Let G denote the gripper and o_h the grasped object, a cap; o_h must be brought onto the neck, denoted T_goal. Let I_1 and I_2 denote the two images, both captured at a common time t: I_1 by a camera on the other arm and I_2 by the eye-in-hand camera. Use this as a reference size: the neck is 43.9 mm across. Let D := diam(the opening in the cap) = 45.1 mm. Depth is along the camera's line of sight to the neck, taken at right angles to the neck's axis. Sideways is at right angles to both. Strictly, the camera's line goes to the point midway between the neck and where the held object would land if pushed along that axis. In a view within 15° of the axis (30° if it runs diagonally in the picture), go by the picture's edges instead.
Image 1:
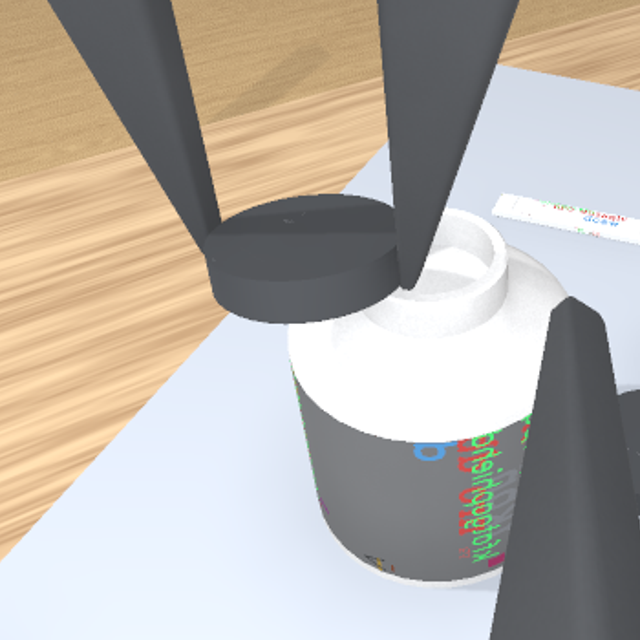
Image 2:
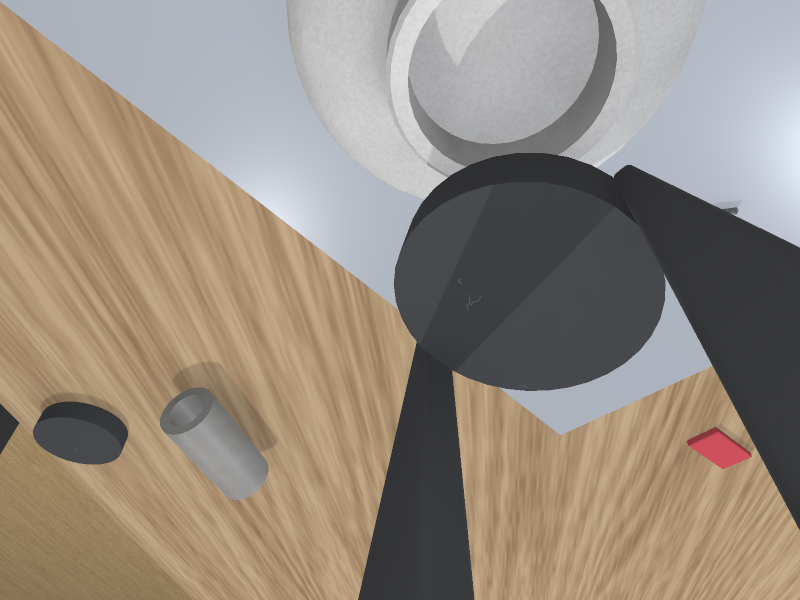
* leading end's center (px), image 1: [311, 273]
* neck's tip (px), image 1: [429, 251]
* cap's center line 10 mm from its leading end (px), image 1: [306, 238]
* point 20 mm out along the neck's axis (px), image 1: [427, 191]
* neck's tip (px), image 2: [510, 80]
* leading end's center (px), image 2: [524, 266]
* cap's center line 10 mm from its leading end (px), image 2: [522, 296]
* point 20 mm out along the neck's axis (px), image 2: [529, 132]
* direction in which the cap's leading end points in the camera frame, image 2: [0.21, -0.62, 0.75]
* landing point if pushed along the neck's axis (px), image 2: [518, 241]
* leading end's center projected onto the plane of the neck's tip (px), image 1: [316, 298]
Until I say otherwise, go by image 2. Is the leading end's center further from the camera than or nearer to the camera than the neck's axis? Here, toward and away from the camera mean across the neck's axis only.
further
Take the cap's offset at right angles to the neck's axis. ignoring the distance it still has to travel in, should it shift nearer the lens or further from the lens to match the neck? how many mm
nearer the lens, 34.5 mm
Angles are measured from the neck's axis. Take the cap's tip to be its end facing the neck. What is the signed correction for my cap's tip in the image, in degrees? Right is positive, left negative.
-10°
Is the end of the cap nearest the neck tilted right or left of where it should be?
right
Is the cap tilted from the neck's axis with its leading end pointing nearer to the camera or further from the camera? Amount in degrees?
further, 7°
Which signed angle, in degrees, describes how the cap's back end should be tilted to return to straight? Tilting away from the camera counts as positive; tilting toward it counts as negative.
+7°
